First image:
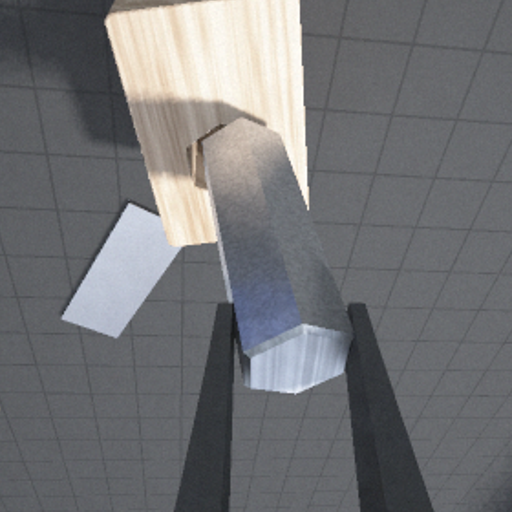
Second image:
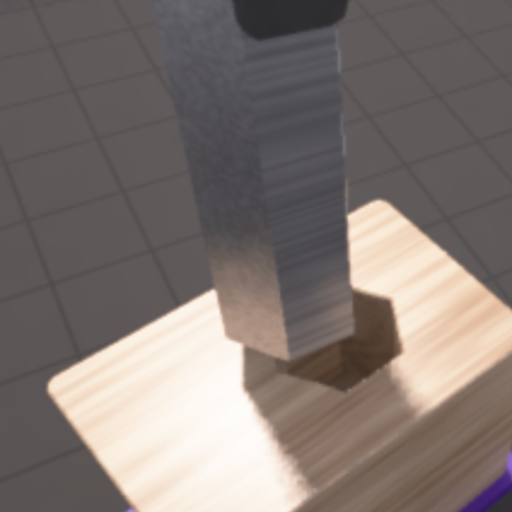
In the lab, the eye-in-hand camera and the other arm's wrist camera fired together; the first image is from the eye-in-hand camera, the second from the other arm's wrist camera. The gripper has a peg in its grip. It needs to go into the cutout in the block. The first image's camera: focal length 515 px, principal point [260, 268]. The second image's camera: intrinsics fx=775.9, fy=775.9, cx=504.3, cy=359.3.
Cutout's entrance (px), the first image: [227, 164]
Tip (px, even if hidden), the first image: [241, 153]
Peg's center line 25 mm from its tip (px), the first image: [256, 208]
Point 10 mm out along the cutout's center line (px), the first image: [227, 181]
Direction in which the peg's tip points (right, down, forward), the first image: [-0.19, -0.73, 0.65]
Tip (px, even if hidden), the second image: [292, 316]
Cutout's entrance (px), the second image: [337, 333]
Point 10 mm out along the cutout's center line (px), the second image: [332, 300]
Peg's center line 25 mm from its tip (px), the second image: [277, 205]
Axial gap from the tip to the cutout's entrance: 5.4 mm
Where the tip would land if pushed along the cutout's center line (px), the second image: [296, 334]
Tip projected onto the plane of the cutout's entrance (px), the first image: [240, 144]
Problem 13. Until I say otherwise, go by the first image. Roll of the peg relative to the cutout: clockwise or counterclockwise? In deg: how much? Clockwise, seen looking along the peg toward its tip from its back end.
5 deg clockwise
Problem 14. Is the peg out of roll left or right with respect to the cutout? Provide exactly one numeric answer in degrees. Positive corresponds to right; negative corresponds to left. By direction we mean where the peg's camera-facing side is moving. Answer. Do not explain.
5
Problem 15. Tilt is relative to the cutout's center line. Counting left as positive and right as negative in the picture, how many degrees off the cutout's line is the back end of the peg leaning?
-7°
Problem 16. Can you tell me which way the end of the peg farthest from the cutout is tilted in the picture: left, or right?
Right
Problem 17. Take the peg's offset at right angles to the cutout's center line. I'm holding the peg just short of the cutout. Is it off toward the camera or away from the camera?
It's off toward the camera.
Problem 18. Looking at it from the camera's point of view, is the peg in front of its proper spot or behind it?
front
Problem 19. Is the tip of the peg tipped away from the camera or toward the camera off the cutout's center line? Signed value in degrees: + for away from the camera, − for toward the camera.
-6
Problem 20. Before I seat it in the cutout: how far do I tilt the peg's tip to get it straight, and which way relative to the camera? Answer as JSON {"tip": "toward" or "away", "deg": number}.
{"tip": "away", "deg": 6}
